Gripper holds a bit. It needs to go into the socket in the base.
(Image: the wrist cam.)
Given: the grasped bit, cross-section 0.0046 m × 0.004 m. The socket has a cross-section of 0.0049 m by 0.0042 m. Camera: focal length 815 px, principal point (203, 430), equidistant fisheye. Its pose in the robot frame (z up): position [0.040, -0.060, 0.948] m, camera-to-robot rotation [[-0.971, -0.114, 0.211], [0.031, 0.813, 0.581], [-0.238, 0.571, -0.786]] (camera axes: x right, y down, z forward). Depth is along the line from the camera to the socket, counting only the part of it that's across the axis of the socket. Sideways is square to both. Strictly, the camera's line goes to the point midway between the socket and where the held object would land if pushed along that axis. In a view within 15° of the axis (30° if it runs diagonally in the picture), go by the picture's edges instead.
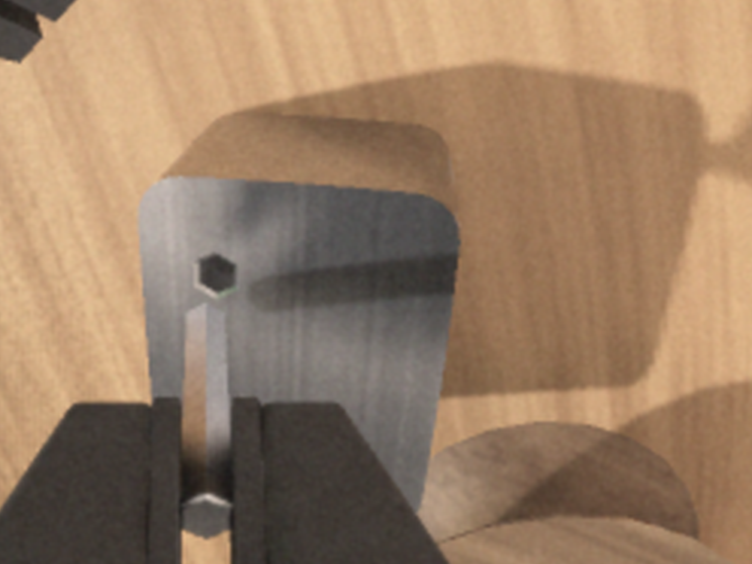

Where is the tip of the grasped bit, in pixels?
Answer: (205, 320)

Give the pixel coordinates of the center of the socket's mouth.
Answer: (216, 275)

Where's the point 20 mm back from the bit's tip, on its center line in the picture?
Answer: (205, 422)

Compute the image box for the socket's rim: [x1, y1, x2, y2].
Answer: [197, 257, 234, 294]

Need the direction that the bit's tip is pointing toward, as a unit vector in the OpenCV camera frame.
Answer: [0.00, -0.56, 0.83]

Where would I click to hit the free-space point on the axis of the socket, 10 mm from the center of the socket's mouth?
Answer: (193, 316)

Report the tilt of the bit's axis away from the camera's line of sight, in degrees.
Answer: 26

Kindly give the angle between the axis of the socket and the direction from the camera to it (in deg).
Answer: 28

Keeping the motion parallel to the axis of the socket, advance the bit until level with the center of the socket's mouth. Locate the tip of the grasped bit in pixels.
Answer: (214, 302)

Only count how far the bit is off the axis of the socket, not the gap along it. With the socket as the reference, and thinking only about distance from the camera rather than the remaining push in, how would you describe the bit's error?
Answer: Further from the camera than the target

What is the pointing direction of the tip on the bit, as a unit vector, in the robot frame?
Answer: [0.24, 0.03, -0.97]

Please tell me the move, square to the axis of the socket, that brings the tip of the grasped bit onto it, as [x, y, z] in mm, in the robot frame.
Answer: [-0.2, -3.3, 0.0]

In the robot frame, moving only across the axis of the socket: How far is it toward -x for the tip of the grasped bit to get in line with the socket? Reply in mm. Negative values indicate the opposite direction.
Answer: 0.2

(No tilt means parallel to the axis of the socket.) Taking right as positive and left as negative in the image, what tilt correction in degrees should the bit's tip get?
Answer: 12°

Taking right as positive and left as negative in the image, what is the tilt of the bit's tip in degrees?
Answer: -12°

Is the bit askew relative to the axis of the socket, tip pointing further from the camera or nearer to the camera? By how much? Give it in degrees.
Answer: 8 degrees further

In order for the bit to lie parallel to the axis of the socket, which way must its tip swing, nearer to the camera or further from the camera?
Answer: nearer
